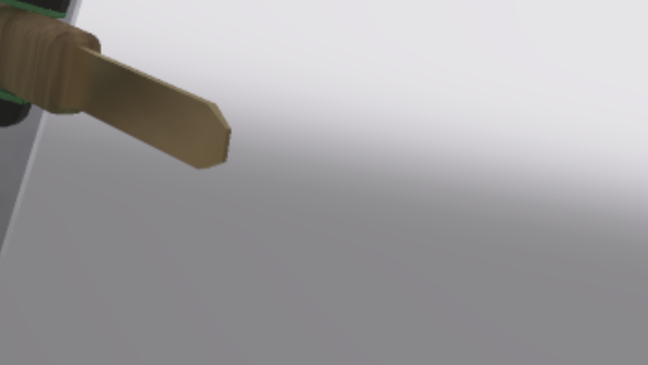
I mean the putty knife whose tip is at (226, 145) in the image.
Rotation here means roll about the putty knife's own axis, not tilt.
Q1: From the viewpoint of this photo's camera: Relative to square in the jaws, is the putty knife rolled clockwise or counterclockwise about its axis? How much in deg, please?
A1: Counterclockwise, 13°
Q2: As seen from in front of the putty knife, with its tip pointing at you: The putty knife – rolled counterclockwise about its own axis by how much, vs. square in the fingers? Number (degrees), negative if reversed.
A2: 13
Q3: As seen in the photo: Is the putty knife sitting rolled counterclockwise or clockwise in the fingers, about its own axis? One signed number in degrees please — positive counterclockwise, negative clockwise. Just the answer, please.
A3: 13
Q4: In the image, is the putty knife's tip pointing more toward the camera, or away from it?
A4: Toward
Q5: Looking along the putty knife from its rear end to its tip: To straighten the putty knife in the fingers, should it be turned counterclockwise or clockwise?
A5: Counterclockwise
